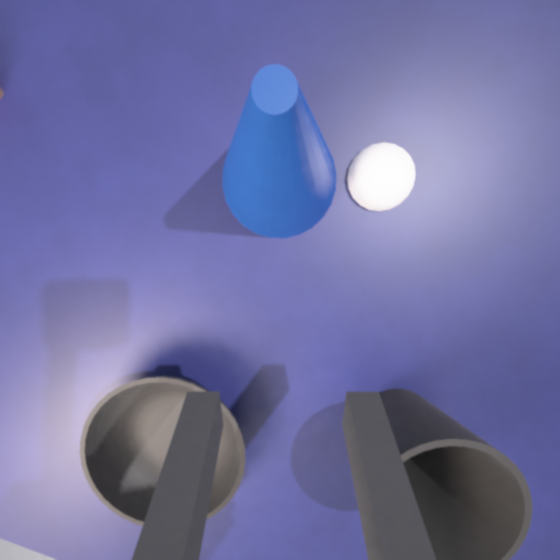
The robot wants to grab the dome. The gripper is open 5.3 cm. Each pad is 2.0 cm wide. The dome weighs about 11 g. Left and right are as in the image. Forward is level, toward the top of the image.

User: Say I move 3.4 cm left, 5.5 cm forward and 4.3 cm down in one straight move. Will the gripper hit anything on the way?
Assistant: No.

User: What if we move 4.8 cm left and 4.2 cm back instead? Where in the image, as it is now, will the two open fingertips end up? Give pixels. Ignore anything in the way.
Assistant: (119, 493) and (236, 493)

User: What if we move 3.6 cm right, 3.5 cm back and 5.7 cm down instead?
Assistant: (298, 412) and (383, 412)
